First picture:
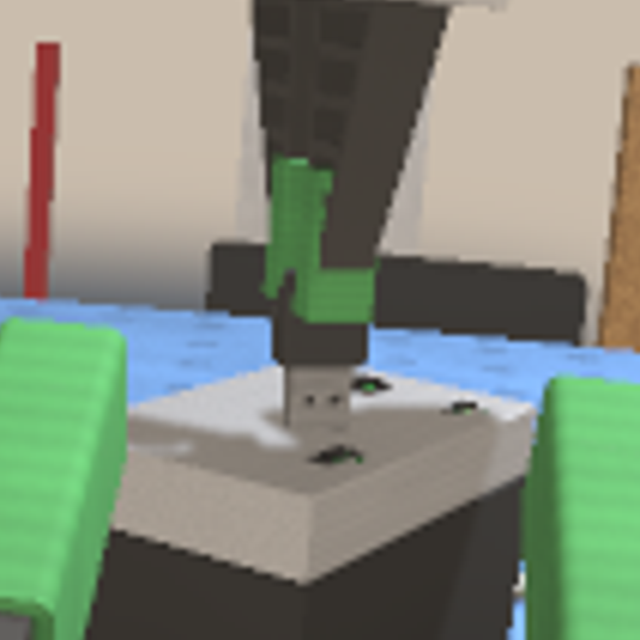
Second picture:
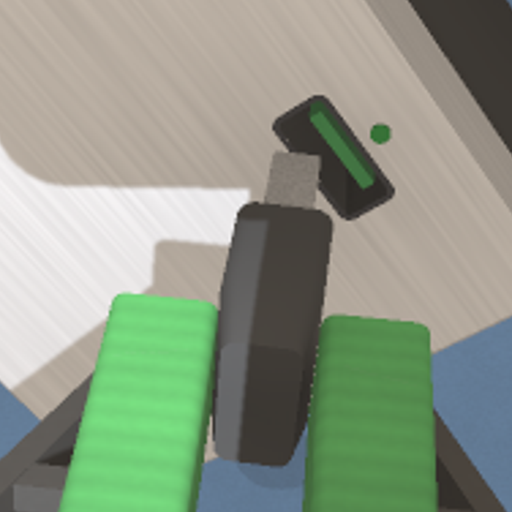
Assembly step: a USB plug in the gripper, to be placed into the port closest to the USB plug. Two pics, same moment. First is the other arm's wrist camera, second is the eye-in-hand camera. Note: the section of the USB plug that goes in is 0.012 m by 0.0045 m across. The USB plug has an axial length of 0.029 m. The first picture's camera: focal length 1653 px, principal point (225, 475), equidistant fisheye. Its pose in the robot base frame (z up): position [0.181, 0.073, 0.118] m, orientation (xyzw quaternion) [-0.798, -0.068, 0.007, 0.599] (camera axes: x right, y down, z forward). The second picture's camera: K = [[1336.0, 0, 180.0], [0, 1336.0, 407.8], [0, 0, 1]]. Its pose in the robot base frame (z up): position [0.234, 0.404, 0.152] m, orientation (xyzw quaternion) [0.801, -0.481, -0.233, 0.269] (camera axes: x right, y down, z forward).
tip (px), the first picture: (316, 427)
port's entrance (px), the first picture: (334, 455)
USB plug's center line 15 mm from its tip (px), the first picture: (319, 348)
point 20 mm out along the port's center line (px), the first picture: (344, 351)
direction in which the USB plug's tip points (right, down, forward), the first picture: [-0.03, 0.97, 0.25]
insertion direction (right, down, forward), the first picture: [-0.07, 0.96, 0.28]
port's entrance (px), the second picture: (334, 159)
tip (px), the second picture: (291, 204)
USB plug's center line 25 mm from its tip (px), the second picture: (262, 372)
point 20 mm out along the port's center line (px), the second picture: (327, 277)
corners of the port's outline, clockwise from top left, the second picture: (276, 125), (320, 98), (390, 192), (347, 216)
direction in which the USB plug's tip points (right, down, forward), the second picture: [0.16, -0.67, 0.72]
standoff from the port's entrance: 4.6 mm
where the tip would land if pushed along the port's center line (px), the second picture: (293, 180)
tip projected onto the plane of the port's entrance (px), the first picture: (314, 450)

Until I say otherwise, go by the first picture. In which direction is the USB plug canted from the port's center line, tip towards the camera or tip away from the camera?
towards

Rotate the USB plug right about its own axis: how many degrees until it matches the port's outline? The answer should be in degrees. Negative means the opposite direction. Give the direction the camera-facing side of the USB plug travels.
+40

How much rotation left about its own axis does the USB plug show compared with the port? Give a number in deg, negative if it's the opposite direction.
+40

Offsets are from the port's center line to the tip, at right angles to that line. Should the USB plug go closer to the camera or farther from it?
Closer

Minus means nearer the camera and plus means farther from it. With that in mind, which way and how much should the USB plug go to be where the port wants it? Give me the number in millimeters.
-2.5 mm

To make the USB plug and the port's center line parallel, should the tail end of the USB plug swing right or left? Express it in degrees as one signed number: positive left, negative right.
-3

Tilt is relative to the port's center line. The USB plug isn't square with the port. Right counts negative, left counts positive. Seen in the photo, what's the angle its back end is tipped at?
3°

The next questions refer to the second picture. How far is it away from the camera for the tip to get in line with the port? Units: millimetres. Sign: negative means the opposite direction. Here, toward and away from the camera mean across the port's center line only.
-2.6

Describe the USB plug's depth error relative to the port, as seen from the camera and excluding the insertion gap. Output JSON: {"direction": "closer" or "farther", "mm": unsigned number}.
{"direction": "farther", "mm": 2.6}
